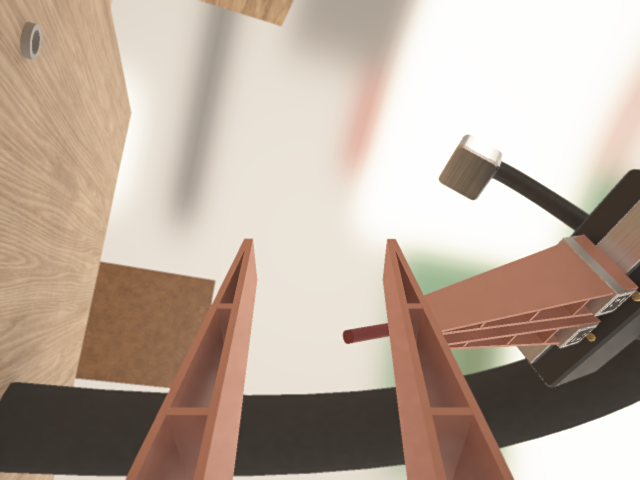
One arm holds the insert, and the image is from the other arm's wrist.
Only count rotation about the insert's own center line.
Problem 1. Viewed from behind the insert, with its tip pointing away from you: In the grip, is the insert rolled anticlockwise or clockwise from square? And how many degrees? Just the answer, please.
30° anticlockwise
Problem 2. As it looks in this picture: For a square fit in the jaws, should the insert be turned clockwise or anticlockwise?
anticlockwise
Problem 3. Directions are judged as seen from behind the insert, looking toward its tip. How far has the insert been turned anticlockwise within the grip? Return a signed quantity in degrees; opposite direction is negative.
30
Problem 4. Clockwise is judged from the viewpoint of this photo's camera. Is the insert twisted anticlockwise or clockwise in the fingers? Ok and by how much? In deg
30° clockwise
